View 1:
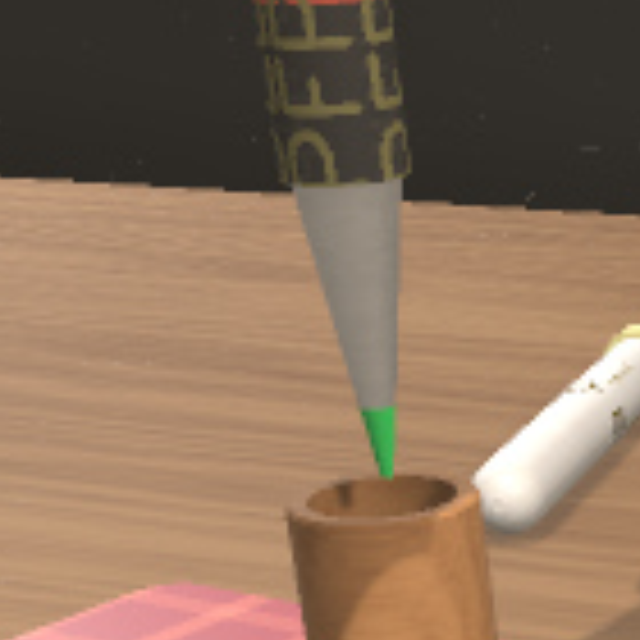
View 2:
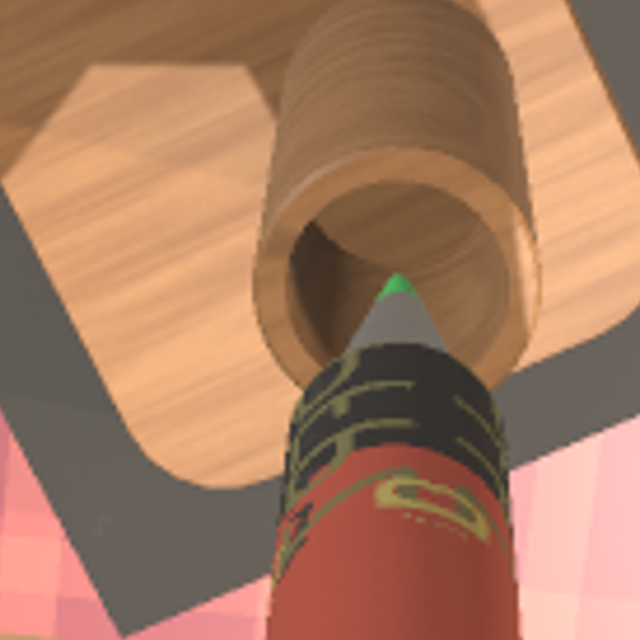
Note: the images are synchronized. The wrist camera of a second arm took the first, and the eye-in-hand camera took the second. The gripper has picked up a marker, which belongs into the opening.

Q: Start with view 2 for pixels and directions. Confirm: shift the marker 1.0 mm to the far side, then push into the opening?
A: Yes. It's already straight, so go ahead.
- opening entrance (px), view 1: (382, 496)
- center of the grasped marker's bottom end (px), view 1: (387, 476)
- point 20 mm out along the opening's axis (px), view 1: (353, 282)
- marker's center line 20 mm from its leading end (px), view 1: (357, 261)
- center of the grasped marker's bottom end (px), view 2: (399, 283)
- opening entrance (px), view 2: (397, 289)
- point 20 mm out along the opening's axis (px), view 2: (396, 401)
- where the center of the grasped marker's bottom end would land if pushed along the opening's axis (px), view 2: (399, 274)
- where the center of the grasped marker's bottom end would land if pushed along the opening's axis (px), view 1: (389, 494)

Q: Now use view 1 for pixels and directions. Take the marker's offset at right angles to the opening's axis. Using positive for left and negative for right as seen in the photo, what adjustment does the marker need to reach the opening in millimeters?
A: +0.7 mm
